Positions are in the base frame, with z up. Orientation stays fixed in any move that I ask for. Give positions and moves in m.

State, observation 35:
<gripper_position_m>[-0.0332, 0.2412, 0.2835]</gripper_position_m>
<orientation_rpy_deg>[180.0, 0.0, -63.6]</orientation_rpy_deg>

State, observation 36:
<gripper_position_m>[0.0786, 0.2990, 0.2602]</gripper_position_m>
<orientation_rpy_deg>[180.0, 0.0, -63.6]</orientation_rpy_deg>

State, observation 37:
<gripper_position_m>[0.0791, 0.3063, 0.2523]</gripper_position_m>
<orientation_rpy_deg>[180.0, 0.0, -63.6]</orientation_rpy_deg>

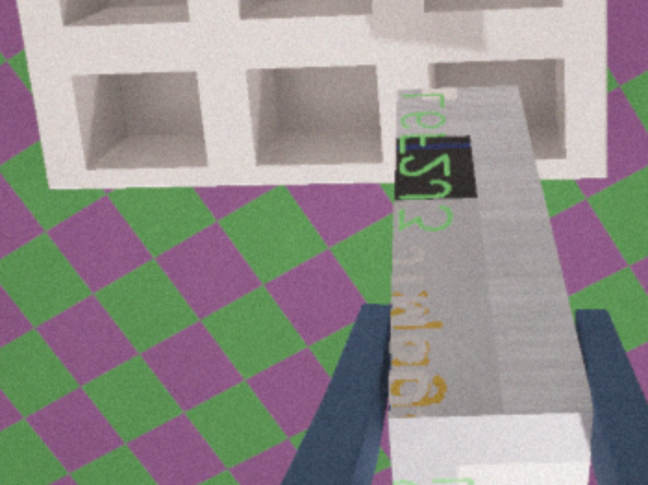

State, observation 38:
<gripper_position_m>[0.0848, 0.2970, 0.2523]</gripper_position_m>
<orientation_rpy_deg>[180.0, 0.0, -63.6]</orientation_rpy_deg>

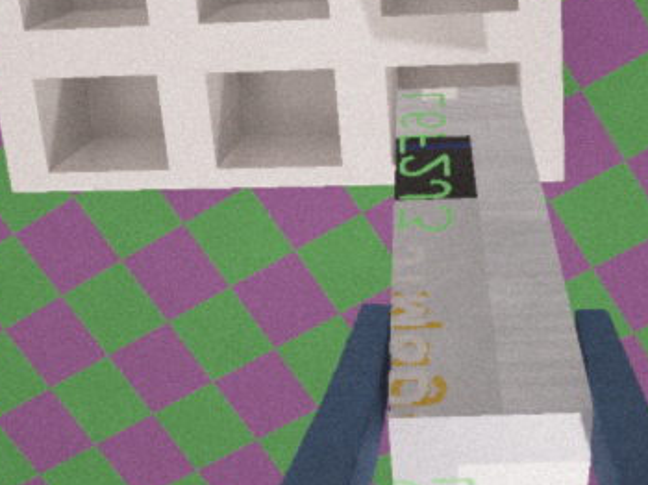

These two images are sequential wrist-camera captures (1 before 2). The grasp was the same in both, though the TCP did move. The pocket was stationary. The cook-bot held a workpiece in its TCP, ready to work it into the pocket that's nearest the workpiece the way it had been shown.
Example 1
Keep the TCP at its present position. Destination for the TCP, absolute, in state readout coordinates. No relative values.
[0.0848, 0.2970, 0.2523]
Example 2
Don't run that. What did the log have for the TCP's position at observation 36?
[0.0786, 0.2990, 0.2602]
